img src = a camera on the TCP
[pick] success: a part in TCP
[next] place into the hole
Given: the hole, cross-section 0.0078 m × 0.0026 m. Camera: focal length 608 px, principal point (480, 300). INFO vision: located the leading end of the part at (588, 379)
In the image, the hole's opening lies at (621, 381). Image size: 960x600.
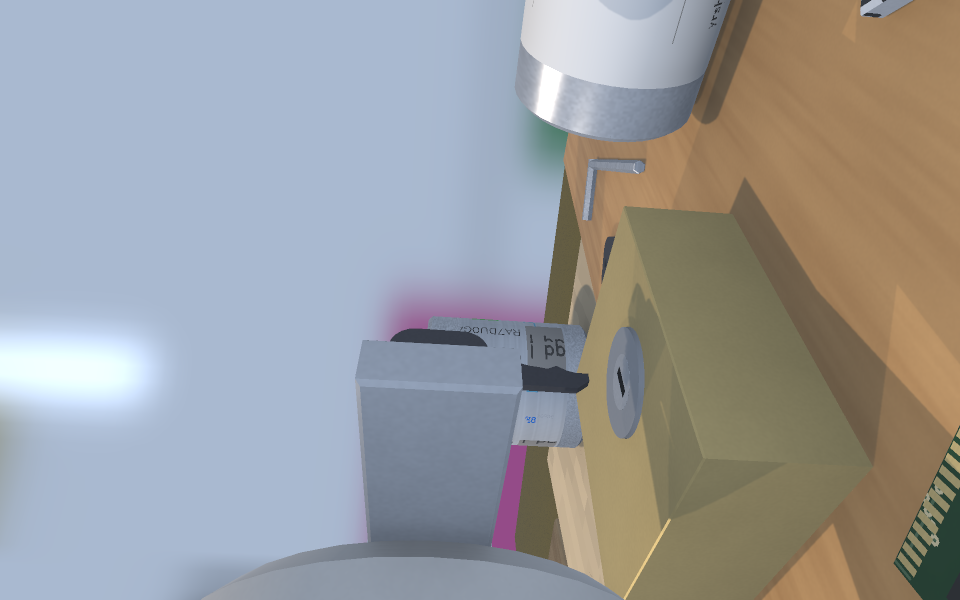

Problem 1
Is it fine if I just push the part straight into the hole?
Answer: Yes. It's lined up and straight, so guide it straight in.
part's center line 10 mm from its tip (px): (545, 377)
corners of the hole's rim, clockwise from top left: (619, 365), (625, 391), (622, 398), (617, 373)
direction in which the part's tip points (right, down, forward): [1.00, 0.07, 0.05]
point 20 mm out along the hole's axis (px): (536, 377)
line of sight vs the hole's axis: 74°
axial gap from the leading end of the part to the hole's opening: 8 mm
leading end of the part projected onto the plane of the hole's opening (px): (621, 381)
